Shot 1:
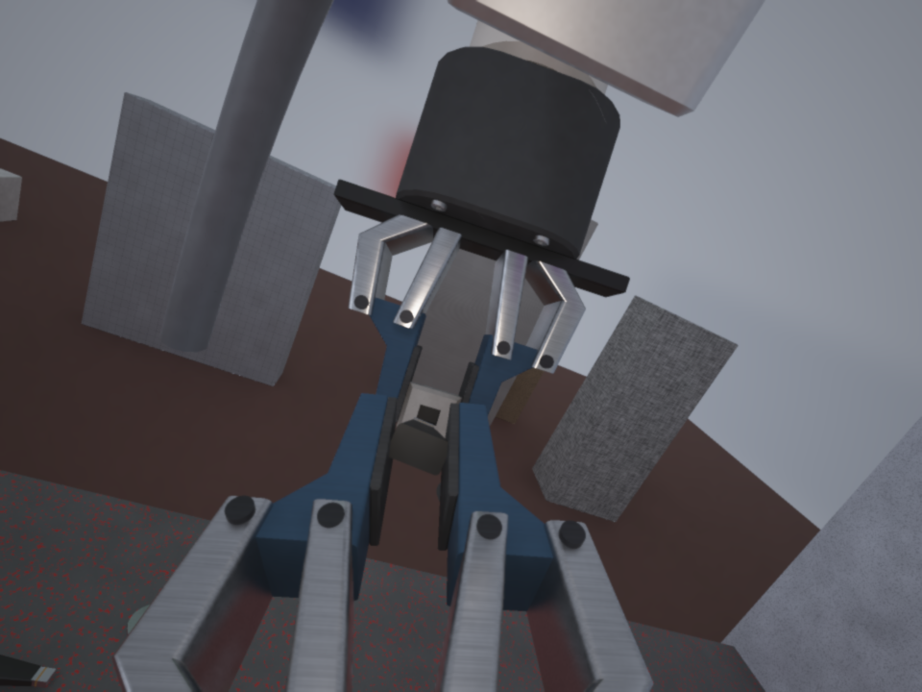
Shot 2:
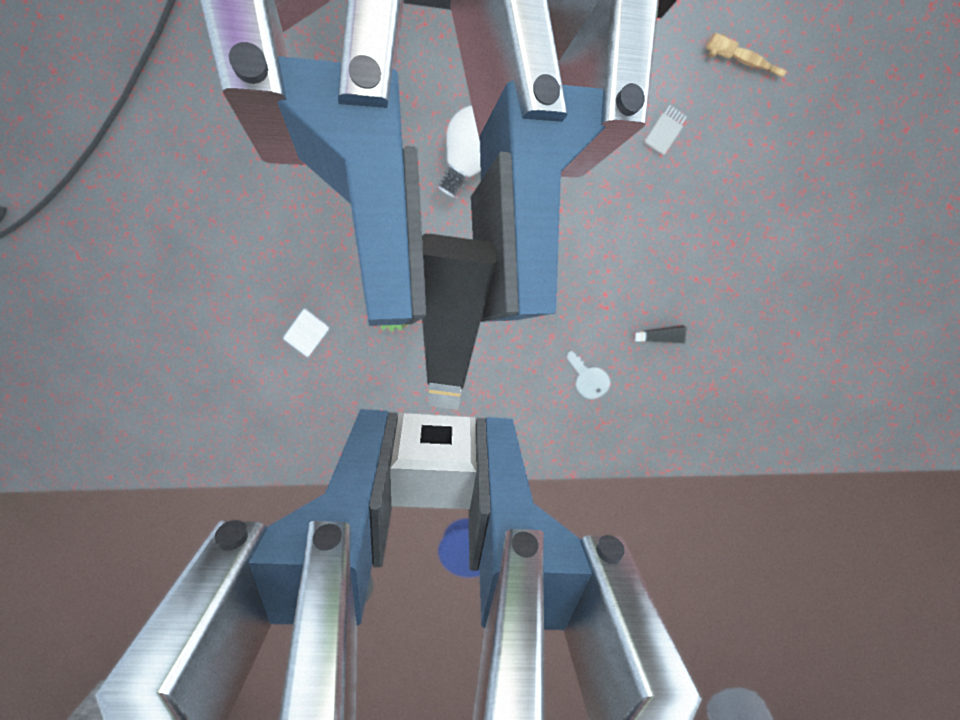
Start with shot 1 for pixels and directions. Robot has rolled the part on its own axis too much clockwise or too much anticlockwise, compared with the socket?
clockwise

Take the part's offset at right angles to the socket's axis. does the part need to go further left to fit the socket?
no

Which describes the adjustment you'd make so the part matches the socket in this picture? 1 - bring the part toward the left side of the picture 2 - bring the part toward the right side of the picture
2

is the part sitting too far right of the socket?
no

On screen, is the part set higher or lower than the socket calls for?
lower

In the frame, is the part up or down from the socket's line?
It's down from the line in the frame.

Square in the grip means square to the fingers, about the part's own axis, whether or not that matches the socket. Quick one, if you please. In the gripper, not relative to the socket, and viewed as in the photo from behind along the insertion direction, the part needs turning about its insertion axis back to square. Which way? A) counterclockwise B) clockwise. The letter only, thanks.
A

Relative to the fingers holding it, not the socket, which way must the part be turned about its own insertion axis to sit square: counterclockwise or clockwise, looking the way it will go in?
Counterclockwise
